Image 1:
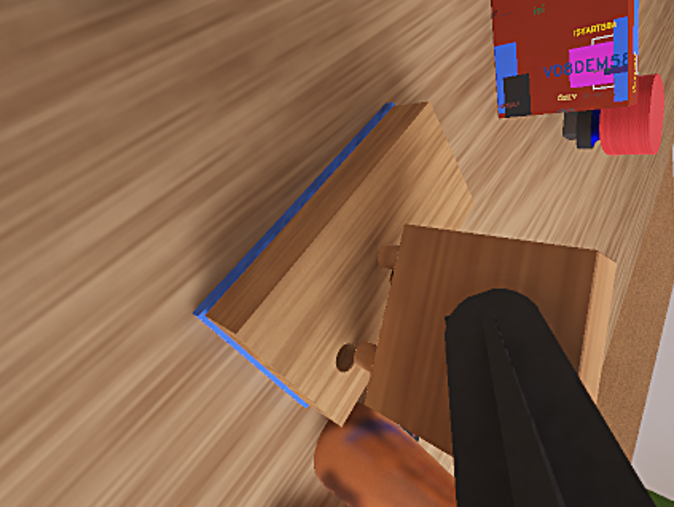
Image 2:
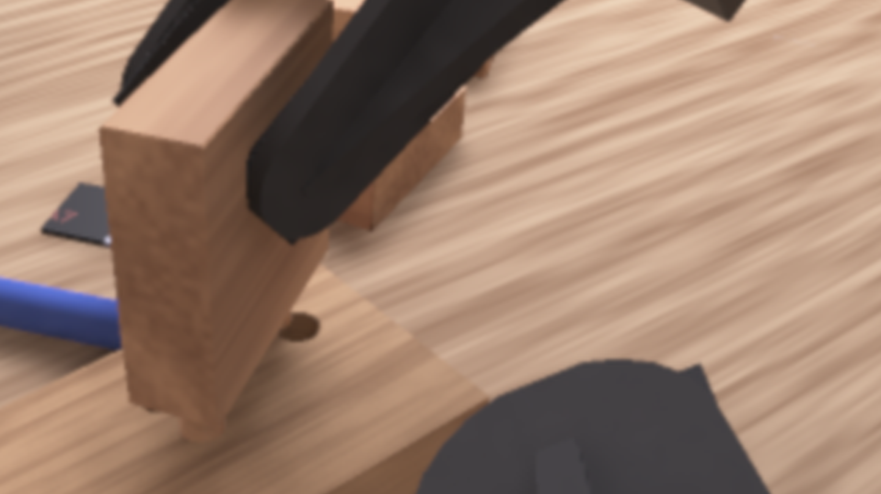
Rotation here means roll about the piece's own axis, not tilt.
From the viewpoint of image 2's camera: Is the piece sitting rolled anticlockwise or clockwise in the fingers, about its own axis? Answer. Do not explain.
Anticlockwise
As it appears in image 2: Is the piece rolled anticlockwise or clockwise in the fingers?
Anticlockwise
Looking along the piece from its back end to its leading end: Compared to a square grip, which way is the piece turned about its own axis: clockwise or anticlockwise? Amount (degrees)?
31.4 degrees anticlockwise
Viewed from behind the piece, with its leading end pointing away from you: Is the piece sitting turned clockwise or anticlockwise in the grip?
Anticlockwise
